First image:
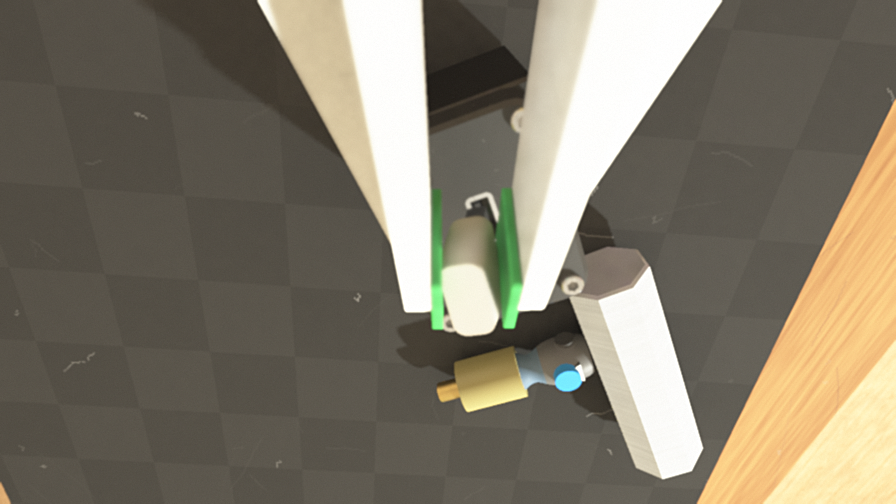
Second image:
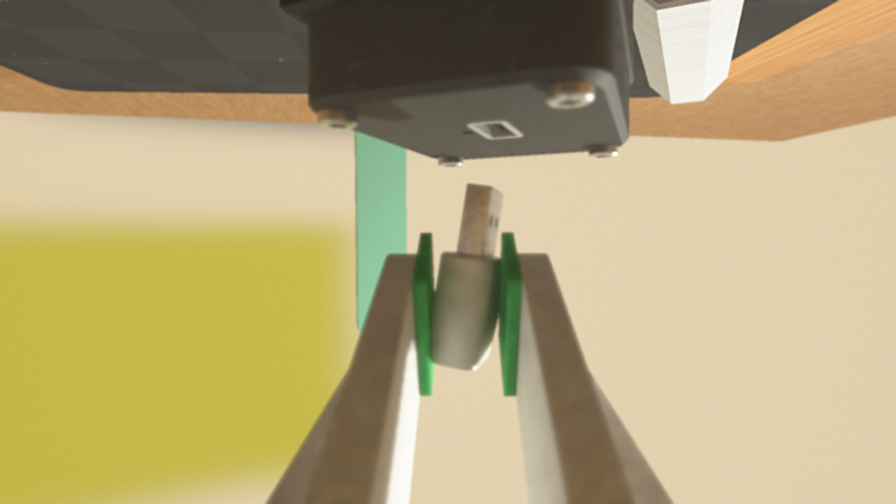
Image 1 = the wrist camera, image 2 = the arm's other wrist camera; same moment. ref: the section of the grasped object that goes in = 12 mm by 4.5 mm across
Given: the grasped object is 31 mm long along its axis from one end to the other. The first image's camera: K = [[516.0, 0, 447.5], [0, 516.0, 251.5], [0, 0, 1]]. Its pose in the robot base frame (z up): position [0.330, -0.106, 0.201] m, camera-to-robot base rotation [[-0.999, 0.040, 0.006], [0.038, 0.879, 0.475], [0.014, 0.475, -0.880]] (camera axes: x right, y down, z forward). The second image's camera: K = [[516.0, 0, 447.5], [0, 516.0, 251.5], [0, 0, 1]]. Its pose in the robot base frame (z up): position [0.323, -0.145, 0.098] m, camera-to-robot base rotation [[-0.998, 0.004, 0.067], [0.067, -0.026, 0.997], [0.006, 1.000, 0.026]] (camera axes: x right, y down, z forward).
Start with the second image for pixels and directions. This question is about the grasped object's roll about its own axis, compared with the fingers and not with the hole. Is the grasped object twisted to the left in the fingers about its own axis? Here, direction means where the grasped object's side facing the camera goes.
Yes
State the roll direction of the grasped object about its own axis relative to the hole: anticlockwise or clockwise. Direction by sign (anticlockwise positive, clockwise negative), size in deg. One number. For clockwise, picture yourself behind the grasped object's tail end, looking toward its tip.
-6
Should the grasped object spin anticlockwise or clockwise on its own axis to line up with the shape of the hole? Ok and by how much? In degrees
Anticlockwise, 6°
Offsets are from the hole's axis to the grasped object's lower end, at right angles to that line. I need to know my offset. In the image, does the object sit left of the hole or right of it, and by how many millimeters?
Left of it, 1.8 mm
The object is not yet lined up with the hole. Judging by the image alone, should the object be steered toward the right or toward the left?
Toward the right
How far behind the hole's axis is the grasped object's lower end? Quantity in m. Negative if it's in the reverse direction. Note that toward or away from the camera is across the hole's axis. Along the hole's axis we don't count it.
-0.0026
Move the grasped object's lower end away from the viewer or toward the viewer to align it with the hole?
Away
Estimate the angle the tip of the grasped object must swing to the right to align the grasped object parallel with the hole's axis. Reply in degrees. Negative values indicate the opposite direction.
-9
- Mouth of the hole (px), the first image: (486, 220)
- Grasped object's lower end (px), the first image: (481, 229)
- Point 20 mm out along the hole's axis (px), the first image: (493, 257)
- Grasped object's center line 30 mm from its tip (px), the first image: (468, 298)
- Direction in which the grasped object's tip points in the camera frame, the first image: [0.14, -0.48, 0.87]
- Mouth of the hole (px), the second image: (496, 130)
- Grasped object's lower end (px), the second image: (486, 188)
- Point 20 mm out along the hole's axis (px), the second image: (496, 240)
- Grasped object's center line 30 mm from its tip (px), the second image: (461, 353)
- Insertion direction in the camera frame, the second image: [-0.01, -1.00, -0.03]
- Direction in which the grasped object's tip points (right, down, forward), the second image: [0.15, -0.99, -0.04]
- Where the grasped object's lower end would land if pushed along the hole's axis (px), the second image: (486, 127)
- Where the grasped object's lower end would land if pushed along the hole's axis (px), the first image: (478, 211)
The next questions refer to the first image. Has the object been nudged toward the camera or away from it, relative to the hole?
Toward it
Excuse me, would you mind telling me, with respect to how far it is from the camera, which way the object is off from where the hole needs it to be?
Too near the camera
